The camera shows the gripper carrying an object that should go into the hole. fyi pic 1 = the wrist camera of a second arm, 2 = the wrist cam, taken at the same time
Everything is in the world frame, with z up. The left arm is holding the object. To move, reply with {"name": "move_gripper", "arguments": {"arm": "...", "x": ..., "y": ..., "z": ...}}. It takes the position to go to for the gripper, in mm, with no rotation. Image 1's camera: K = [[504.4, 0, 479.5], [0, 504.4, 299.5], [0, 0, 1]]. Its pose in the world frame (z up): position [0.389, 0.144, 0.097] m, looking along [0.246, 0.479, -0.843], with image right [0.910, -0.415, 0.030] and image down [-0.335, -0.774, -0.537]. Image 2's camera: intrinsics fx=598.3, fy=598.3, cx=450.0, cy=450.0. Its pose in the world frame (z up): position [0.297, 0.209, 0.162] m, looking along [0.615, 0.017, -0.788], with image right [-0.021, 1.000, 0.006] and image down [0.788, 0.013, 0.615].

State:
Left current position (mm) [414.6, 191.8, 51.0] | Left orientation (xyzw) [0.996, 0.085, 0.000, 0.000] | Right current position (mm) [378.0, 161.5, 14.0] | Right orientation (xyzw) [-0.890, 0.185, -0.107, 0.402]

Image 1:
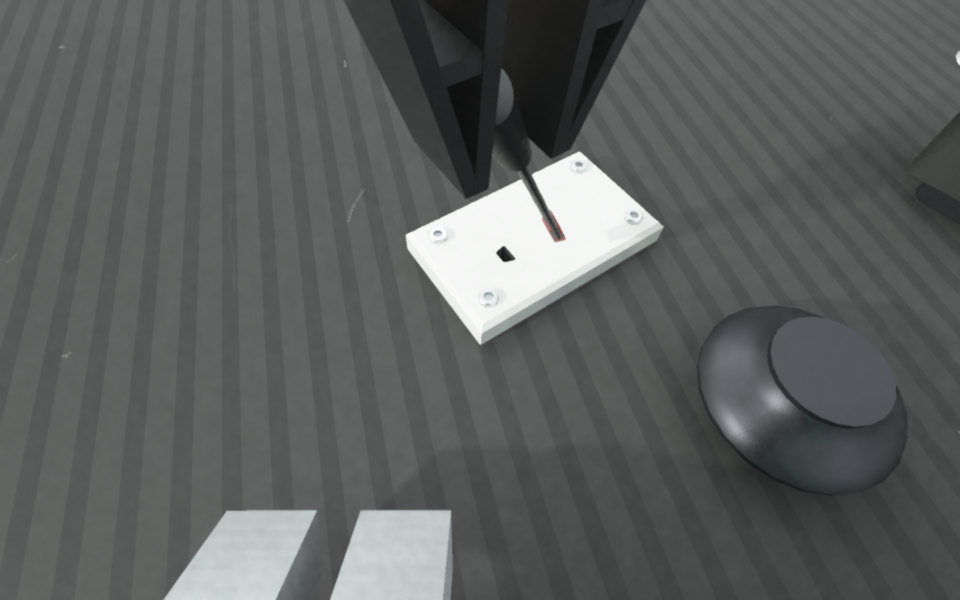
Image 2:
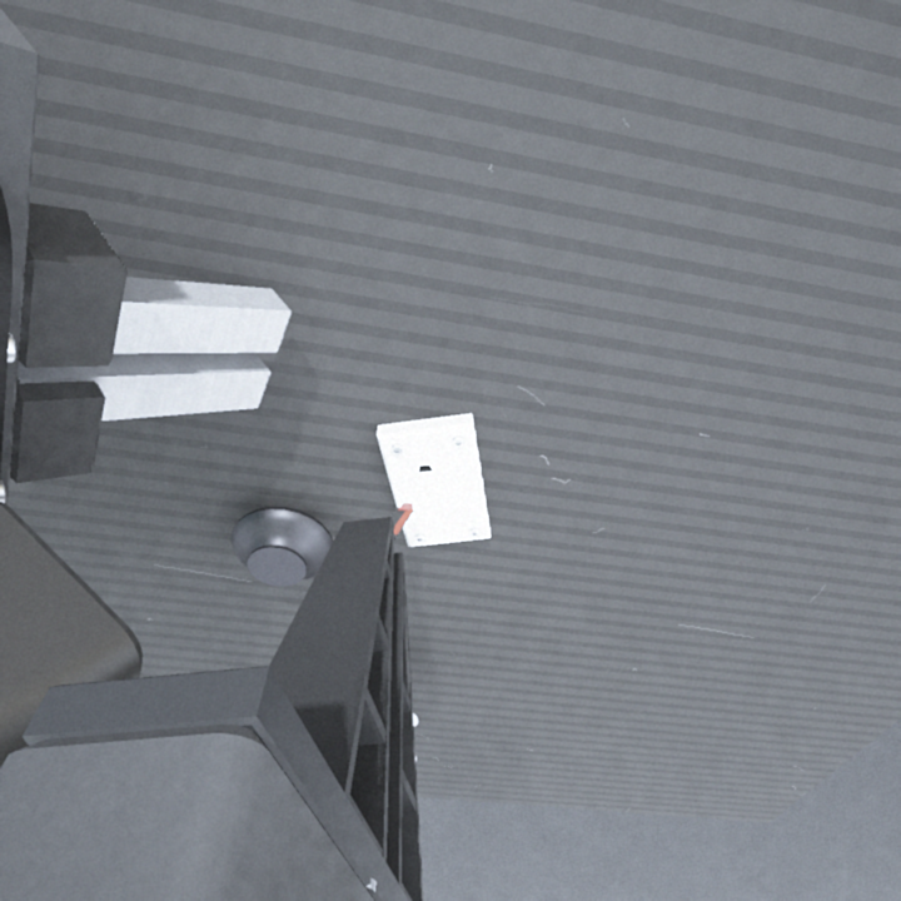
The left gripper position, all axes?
[414.6, 191.8, 51.0]

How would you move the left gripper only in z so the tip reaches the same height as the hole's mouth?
{"name": "move_gripper", "arguments": {"arm": "left", "x": 414.6, "y": 191.8, "z": 41.7}}
